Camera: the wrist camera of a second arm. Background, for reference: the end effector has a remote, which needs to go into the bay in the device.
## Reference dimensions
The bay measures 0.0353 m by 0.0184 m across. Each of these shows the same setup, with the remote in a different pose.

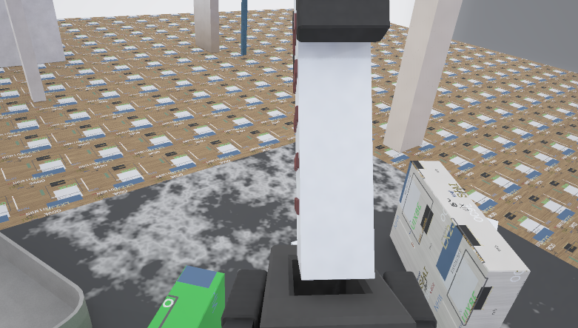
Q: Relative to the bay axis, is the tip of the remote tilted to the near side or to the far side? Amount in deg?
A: near side, 5°
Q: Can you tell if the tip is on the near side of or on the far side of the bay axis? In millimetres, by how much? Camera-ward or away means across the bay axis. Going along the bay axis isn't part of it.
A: near side, 5 mm
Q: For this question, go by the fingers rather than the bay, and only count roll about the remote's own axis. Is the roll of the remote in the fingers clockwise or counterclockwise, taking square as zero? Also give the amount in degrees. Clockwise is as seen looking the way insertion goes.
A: 0°
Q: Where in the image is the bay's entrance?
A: (323, 271)
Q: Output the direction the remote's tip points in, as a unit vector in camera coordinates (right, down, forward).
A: [0.01, 1.00, -0.02]

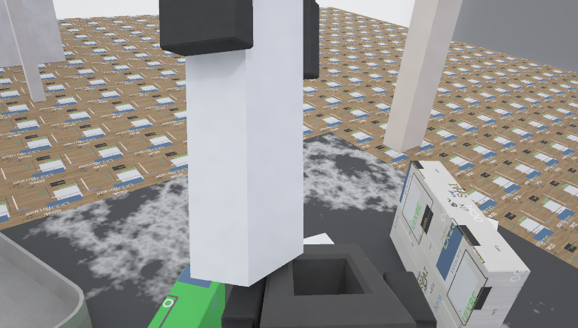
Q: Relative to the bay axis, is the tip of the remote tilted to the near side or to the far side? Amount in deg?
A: 0°
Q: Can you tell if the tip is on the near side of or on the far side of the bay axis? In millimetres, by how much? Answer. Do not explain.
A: 0 mm
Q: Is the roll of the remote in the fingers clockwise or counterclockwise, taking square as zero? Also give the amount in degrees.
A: clockwise, 1°
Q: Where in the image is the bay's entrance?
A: (323, 271)
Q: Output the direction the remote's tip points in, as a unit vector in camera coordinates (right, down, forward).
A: [0.00, 1.00, 0.07]

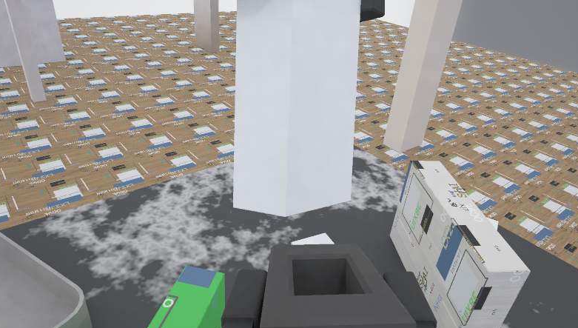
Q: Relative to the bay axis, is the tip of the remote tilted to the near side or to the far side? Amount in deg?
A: far side, 2°
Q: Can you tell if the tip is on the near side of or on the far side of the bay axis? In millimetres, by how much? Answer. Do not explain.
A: 0 mm
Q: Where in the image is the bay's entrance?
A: (323, 271)
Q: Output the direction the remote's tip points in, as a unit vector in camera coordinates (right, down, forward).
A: [-0.04, 0.99, 0.11]

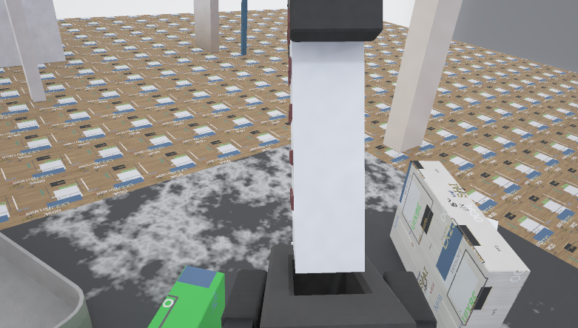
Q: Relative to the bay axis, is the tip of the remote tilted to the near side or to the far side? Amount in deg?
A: 0°
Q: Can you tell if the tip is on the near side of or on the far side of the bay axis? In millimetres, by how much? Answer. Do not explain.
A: 0 mm
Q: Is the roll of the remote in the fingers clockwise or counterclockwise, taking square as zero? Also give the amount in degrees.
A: 0°
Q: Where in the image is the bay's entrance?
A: (323, 271)
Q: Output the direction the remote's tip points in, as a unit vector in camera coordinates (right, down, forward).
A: [0.02, 1.00, 0.07]

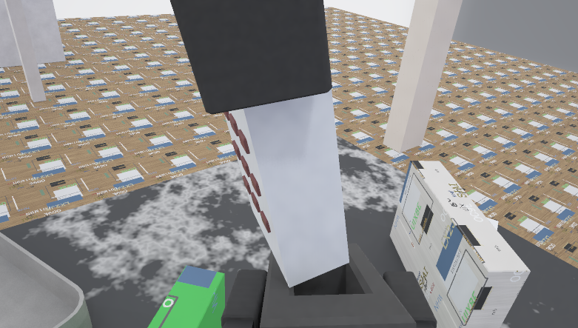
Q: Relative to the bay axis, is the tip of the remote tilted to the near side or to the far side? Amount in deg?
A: far side, 33°
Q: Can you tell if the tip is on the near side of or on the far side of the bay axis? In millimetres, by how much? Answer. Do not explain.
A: far side, 2 mm
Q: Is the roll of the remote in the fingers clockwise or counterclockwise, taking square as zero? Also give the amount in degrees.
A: counterclockwise, 15°
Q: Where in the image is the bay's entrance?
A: (323, 271)
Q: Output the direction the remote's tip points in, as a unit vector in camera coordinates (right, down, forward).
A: [0.15, 0.78, 0.60]

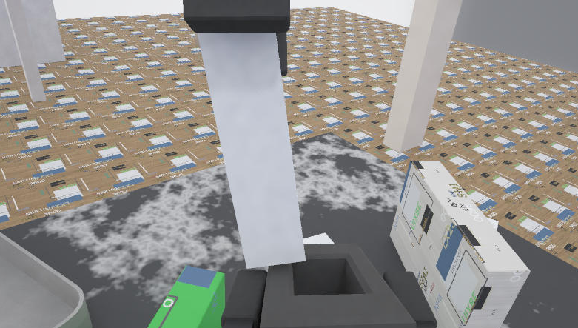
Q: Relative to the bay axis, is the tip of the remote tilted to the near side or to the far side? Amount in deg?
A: far side, 21°
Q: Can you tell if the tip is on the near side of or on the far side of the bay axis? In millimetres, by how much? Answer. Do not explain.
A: far side, 16 mm
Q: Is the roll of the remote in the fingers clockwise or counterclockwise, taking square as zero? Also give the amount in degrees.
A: clockwise, 1°
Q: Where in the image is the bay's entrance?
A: (323, 271)
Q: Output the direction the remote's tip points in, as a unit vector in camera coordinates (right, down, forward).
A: [0.12, 0.90, 0.42]

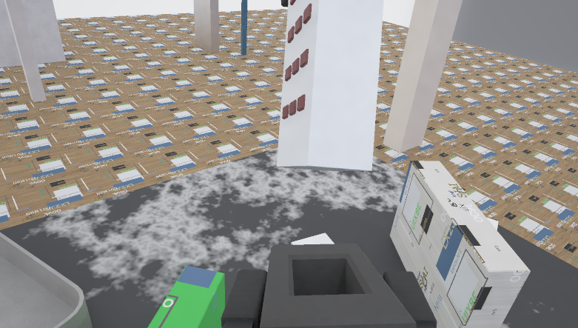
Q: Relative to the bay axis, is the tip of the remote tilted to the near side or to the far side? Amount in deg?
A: near side, 5°
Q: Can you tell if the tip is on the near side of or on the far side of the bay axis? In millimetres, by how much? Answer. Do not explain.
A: far side, 2 mm
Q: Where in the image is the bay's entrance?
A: (323, 271)
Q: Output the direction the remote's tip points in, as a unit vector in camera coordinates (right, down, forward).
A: [-0.07, 1.00, 0.00]

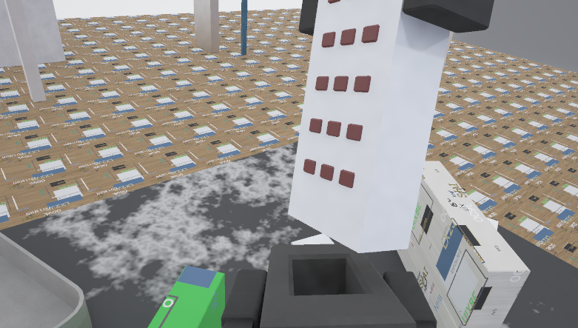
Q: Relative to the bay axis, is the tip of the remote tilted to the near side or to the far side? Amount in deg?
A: far side, 4°
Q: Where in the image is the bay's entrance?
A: (323, 271)
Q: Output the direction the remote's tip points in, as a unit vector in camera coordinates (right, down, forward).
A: [-0.14, 0.98, 0.15]
